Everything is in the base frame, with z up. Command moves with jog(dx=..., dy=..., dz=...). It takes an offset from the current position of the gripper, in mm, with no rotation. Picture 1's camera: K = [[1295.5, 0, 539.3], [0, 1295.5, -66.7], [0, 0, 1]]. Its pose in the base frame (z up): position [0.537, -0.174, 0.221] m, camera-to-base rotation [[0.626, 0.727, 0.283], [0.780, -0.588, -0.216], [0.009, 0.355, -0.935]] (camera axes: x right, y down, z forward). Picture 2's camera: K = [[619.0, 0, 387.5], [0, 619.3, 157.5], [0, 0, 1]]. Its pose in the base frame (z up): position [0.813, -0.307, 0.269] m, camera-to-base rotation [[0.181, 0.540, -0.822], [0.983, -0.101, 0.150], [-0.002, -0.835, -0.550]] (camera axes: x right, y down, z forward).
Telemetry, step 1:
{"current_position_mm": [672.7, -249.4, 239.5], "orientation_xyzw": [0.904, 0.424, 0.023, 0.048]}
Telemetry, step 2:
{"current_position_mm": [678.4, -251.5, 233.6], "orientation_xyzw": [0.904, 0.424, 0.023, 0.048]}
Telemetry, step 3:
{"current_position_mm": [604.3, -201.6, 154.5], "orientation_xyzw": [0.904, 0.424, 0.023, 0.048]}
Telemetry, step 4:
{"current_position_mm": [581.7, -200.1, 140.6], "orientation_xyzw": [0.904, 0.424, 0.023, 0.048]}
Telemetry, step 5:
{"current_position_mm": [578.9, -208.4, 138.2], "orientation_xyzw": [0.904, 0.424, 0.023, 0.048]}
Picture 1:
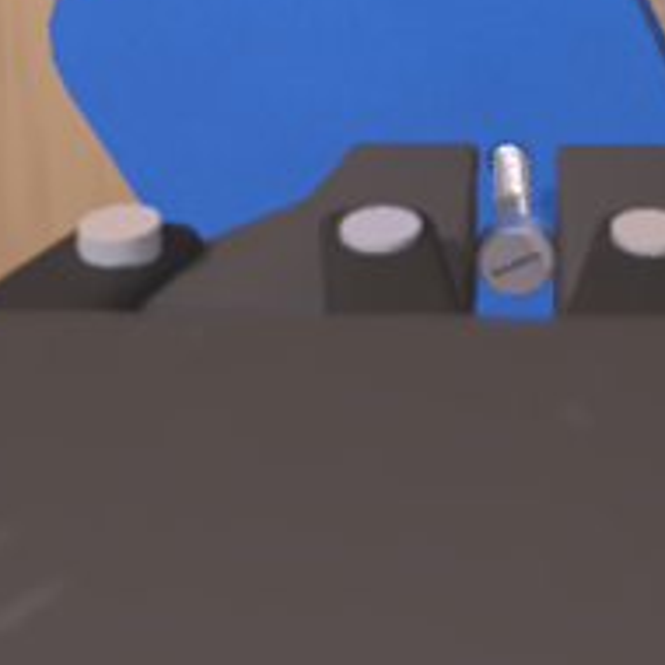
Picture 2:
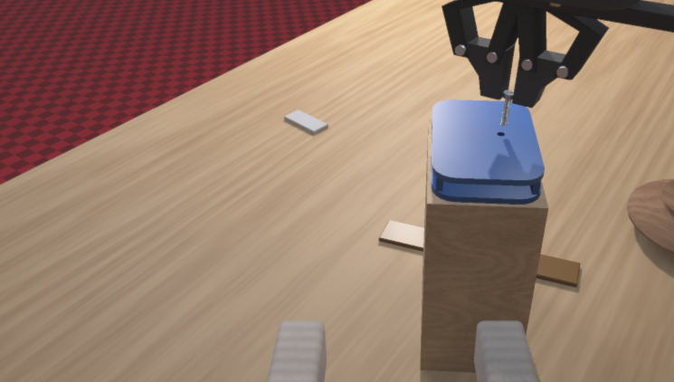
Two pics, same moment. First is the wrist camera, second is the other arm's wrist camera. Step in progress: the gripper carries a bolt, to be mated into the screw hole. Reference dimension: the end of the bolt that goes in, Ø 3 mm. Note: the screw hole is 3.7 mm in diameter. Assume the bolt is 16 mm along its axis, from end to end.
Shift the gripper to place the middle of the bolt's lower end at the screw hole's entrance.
jog(dx=1.8, dy=-1.6, dz=-4.0)
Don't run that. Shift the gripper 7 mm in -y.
jog(dx=0.0, dy=-7.0, dz=0.0)
